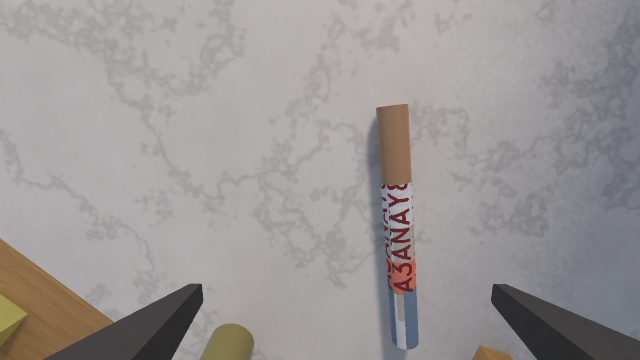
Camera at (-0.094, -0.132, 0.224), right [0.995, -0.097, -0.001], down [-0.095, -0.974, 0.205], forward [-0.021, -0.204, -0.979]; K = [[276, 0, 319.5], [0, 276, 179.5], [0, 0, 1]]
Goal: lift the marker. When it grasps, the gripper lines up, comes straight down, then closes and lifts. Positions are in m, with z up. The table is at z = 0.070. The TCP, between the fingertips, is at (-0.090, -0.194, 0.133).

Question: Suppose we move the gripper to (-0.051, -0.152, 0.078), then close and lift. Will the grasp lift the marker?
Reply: Yes.

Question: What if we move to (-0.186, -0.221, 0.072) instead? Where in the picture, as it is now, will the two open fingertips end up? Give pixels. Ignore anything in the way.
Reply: (97, 283) and (272, 283)

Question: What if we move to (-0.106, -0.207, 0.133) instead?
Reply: (168, 323) and (449, 324)

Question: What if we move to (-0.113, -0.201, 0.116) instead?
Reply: (170, 285) and (415, 285)

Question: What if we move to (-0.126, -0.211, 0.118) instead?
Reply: (143, 312) and (387, 312)

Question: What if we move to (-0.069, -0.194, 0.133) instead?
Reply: (259, 287) and (549, 287)

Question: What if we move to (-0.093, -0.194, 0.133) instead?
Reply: (196, 292) and (485, 292)
